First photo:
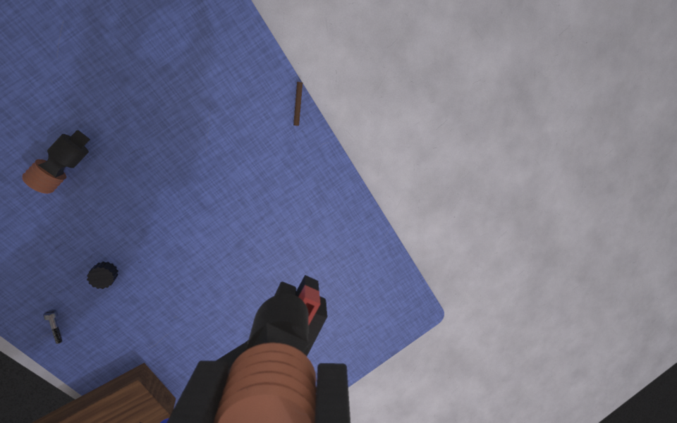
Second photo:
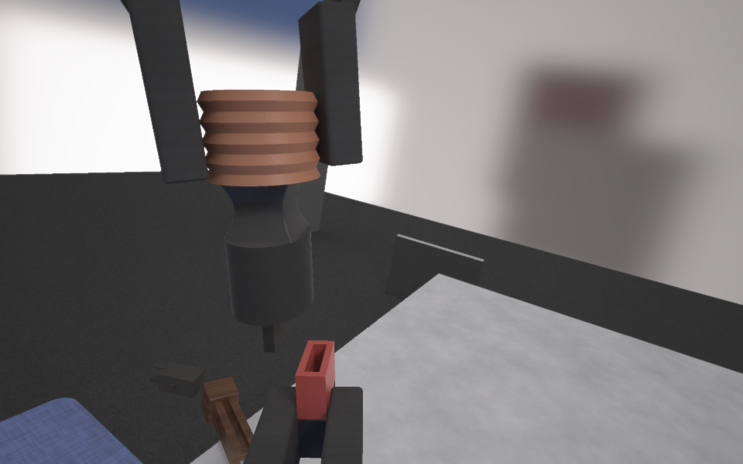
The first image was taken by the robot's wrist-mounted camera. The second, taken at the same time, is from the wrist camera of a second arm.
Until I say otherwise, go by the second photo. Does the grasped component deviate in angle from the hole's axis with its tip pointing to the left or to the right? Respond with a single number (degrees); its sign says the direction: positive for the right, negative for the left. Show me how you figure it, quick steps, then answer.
Tip at [277, 340]
50 mm back along its center line: [262, 146]
If it were straight, that would be at [265, 145]
The difference has a component of 2.0 px to the left
At about 4.49 px/mm, that's 2.0 / 4.49 = 0.4 mm
Its tail end leans asin(0.4 / 50) = 0° that way
Final answer: 0
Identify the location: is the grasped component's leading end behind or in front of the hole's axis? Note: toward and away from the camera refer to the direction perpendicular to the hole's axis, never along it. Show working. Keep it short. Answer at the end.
The second photo: tip at [277, 340], hole at [316, 357]
The first photo: tip at [283, 306], hole at [303, 316]
Let g be the gap along the axis, d the offset away from the second photo's camera, and s the offset to the right in the second photo
s ≈ -9.8 mm
In the second photo it looks 5.0 mm out along the axis: 0.85 g + 0.53 d + 0.03 s = 5.0
In the first photo it looks -4.3 mm out along the axis: 0.49 g - 0.85 d + 0.19 s = -4.3
Solving: g = 3.3 mm, d = 4.8 mm
Final answer: behind
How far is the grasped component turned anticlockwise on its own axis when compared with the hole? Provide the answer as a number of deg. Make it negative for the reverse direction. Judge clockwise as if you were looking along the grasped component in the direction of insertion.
-3
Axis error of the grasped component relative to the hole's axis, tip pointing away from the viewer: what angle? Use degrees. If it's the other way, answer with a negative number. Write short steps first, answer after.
If it were straight, the grasped component would be seen about 61° from end-on
It's seen about 59° from end-on
Its tail end leans 61 - 59 = 2° toward the viewer, so its tip points away from the viewer
Final answer: 2
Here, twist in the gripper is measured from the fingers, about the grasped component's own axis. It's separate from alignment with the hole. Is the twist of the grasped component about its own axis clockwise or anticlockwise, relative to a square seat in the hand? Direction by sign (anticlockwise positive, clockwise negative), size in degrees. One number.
-29
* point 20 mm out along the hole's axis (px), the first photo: [303, 344]
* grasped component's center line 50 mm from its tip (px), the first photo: [269, 399]
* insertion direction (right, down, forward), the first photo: [-0.09, -0.22, 0.97]
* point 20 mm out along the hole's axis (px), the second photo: [313, 284]
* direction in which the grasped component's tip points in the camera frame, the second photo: [0.00, 0.96, 0.28]
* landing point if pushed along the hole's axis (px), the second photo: [277, 351]
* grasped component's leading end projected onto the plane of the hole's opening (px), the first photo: [283, 302]
